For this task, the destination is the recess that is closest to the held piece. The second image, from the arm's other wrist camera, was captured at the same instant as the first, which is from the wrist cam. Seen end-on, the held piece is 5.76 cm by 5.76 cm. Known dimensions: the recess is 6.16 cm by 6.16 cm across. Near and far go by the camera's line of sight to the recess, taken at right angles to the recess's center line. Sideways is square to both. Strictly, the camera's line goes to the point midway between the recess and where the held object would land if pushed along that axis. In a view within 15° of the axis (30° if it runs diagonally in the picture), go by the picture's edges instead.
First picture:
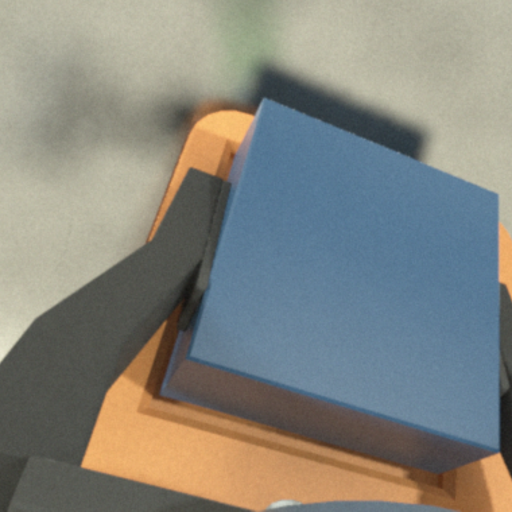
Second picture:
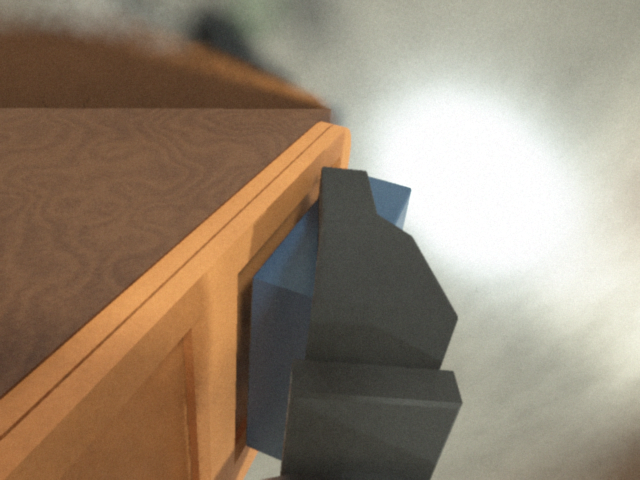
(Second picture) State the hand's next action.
It's lined up and straight, so slide it straight in.
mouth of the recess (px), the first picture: [331, 304]
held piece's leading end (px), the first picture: [328, 302]
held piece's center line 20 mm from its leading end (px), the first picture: [368, 264]
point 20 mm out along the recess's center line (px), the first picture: [371, 266]
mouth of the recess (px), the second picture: [291, 301]
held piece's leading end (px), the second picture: [295, 300]
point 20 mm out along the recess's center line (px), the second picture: [358, 323]
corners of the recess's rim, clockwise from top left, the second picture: [339, 162], [317, 314], [237, 455], [242, 276]
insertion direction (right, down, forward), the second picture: [-0.93, -0.28, 0.23]
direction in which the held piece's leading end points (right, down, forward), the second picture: [-0.93, -0.28, 0.23]
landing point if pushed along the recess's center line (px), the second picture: [290, 298]
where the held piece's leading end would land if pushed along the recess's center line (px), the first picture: [326, 304]
